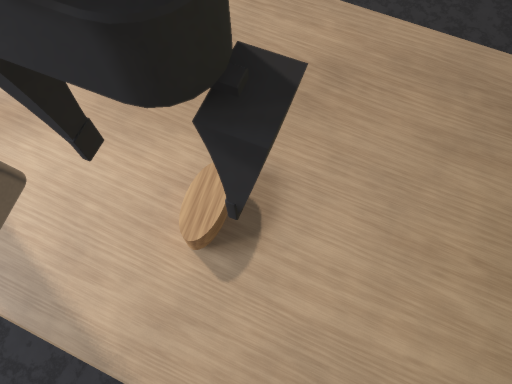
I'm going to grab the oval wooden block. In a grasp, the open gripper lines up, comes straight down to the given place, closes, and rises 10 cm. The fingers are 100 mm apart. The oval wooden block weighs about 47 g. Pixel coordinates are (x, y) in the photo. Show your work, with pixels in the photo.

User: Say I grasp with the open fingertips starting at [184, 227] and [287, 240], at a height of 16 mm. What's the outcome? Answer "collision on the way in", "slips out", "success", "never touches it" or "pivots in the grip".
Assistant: Way in: a finger hits the oval wooden block at [179, 213].
Answer: collision on the way in
